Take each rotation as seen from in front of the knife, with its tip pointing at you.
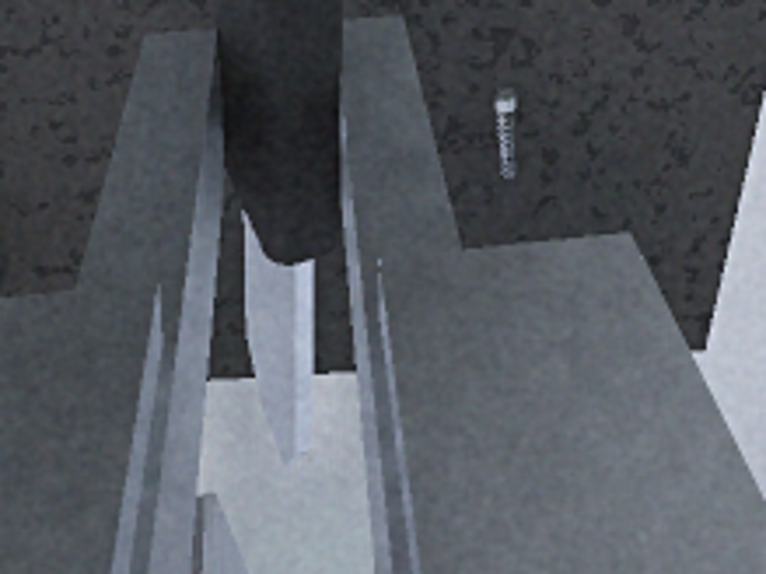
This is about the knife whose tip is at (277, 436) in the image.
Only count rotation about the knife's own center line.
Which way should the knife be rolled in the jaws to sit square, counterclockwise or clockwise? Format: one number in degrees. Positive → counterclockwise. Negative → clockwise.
18
